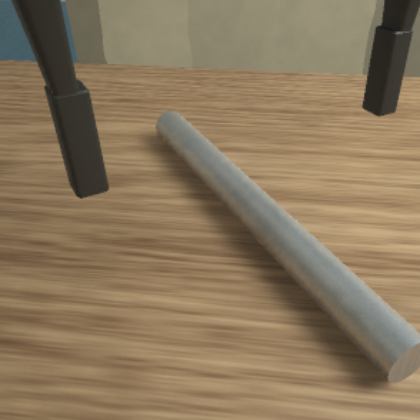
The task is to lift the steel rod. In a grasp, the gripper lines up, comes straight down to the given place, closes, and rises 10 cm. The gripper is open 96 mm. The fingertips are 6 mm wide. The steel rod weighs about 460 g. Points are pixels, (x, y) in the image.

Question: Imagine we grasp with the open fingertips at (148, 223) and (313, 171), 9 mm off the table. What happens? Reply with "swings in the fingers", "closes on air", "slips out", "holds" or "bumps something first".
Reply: holds
